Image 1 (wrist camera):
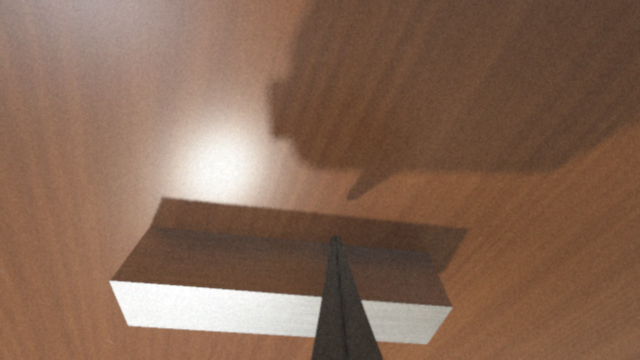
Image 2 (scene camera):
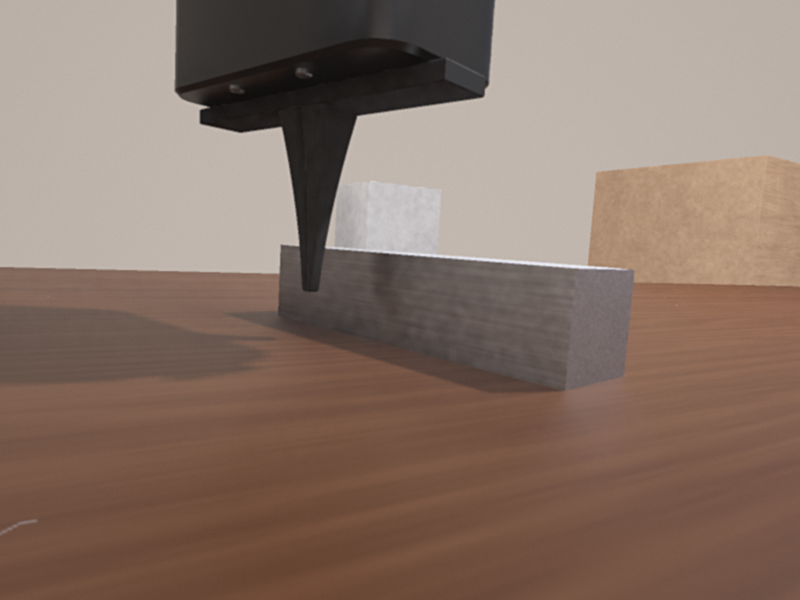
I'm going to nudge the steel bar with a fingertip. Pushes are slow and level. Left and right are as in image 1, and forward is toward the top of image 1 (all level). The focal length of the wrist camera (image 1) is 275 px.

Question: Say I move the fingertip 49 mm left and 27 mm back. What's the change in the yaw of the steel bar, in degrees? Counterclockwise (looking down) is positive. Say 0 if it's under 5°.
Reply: 12

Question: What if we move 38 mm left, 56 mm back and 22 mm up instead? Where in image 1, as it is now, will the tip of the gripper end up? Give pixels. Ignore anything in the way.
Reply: (255, 357)

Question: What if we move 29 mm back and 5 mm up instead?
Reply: (334, 289)
